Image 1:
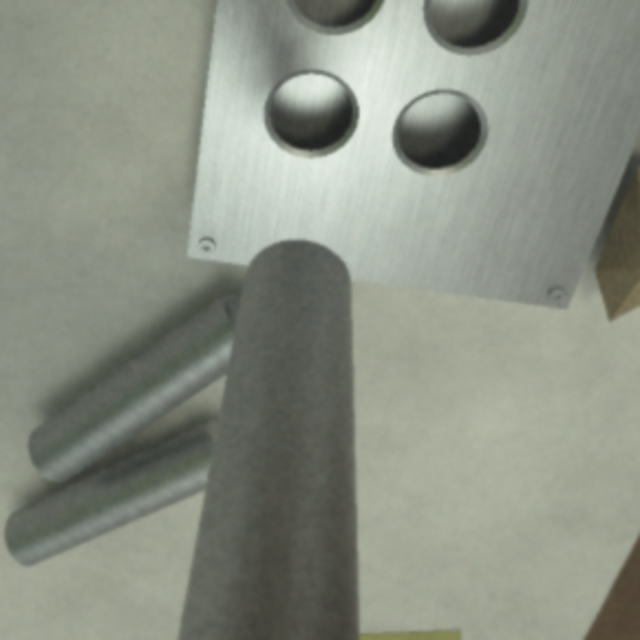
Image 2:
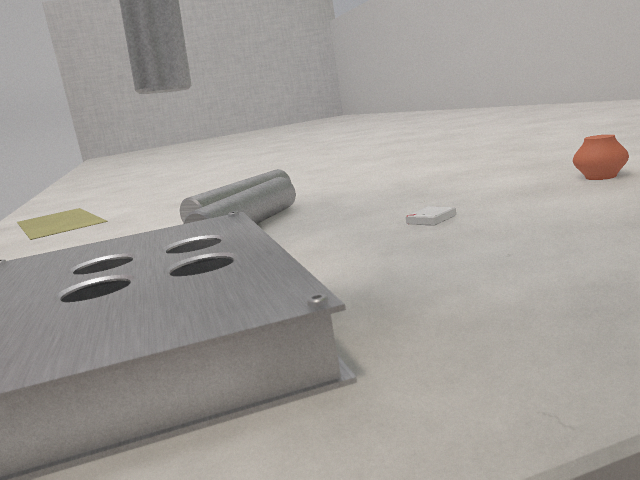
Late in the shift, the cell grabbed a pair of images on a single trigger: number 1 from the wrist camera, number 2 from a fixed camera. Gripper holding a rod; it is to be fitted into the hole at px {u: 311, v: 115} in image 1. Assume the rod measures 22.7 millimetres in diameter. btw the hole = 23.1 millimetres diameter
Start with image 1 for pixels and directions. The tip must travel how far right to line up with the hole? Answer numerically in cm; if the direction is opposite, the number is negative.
0.46
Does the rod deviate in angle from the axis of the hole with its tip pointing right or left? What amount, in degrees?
3° right
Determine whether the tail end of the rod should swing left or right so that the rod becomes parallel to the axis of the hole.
right
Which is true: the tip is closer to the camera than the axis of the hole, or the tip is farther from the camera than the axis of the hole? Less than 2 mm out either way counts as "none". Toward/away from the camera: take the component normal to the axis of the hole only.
farther
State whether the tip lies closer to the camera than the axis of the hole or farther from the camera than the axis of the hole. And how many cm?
1.20 cm farther
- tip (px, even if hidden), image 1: (298, 281)
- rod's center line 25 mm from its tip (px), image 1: (291, 357)
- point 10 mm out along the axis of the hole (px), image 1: (312, 129)
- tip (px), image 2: (164, 91)
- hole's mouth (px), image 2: (193, 243)
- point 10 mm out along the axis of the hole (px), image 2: (188, 220)
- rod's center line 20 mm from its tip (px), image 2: (155, 40)
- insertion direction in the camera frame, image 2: [0.16, 0.96, 0.24]
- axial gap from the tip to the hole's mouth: 6.24 cm
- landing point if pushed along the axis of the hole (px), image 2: (195, 237)
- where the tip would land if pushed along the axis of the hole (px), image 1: (296, 155)
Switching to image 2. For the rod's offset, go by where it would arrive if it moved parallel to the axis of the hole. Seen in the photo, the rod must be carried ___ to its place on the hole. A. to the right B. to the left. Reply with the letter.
B
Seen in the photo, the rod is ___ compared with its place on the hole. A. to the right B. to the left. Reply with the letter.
A
